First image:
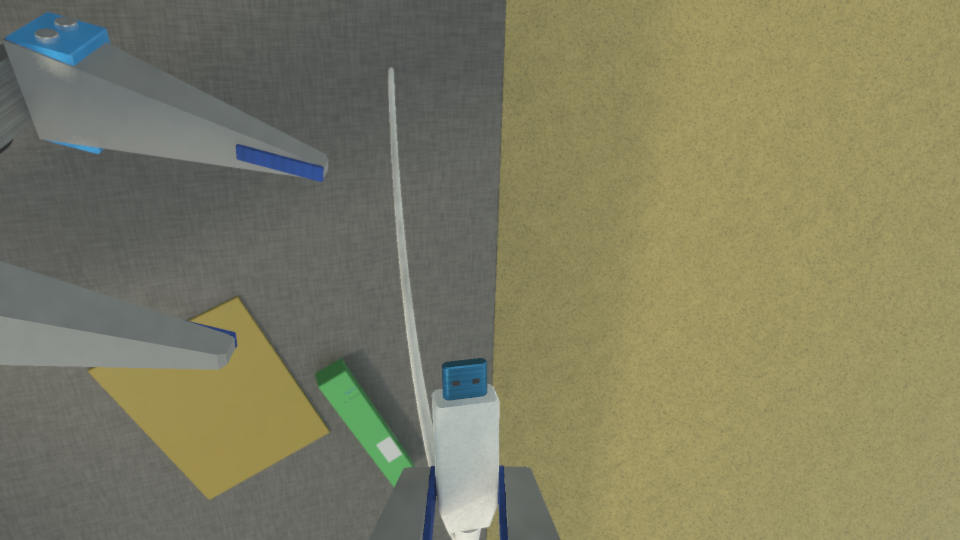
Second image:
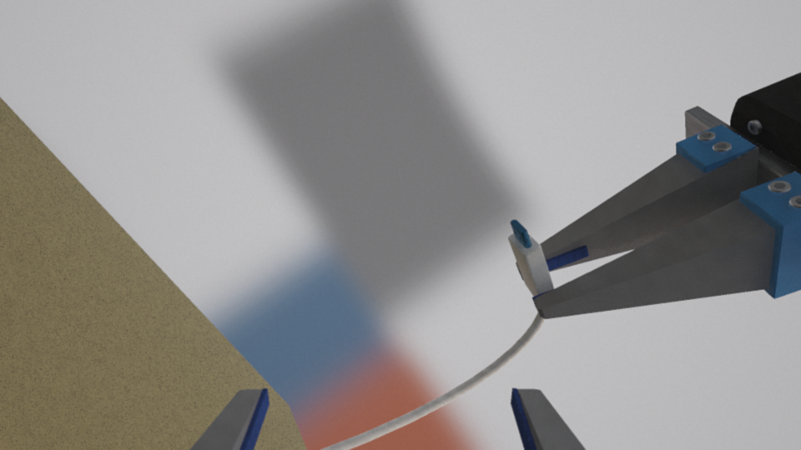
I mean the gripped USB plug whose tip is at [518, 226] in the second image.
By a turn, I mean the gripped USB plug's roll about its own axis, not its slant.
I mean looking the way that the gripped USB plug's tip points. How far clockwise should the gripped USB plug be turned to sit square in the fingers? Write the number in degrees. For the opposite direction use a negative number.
-11
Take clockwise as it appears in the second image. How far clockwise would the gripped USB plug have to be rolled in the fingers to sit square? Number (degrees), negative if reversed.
11
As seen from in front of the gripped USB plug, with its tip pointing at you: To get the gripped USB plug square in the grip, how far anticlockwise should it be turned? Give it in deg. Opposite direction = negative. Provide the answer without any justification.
-11
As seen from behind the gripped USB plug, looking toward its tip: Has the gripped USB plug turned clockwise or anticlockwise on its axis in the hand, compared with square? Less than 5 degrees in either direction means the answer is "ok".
Clockwise
